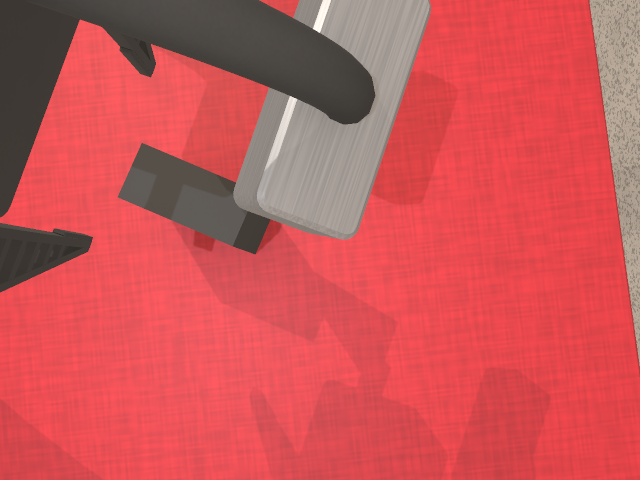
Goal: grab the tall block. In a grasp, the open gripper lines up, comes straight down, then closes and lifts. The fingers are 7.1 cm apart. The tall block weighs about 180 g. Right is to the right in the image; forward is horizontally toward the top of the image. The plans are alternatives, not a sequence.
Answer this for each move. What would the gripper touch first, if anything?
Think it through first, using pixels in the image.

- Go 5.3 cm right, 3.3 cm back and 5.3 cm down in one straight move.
Path of the gripper's tip: [117, 155] to [256, 240]
Height above the table: 15.9 cm to 10.6 cm
Nothing is in the way.
Answer: Nothing

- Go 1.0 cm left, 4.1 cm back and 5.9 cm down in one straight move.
Path of the gripper's tip: [117, 155] to [133, 257]
Height above the table: 15.9 cm to 10.0 cm
After 6.5 cm, a finger hits the tall block at [160, 182].
Answer: The tall block

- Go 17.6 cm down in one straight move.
Path of the gripper's tip: [117, 155] to [200, 204]
Height above the table: 15.9 cm to -1.7 cm
After 16.0 cm, a finger hits the table at [180, 253].
Answer: The table
